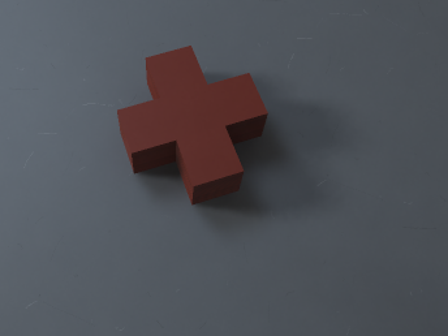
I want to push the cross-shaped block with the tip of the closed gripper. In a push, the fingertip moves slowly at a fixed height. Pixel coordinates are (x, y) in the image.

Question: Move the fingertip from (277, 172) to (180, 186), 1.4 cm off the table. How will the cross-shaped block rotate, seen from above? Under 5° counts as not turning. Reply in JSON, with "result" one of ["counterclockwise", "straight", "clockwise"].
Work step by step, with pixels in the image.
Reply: In the image, it goes mostly left.
The center of mass is at (191, 123).
The push's line passes below the center of mass.
Pushing left, below the center of mass, turns it clockwise.
Answer: {"result": "clockwise"}
